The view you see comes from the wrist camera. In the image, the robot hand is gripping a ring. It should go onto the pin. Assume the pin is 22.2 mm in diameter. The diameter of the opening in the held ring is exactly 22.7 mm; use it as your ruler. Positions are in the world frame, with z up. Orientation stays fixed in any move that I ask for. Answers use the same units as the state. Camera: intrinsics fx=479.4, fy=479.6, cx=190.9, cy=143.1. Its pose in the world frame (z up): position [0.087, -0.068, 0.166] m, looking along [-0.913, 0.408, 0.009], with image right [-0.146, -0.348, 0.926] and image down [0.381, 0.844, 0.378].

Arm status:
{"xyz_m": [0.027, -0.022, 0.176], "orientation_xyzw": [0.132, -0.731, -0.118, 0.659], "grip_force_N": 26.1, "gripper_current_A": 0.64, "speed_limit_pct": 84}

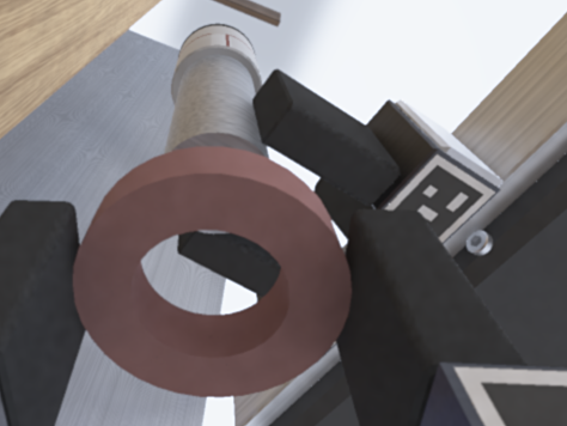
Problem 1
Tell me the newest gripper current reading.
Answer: 0.64 A
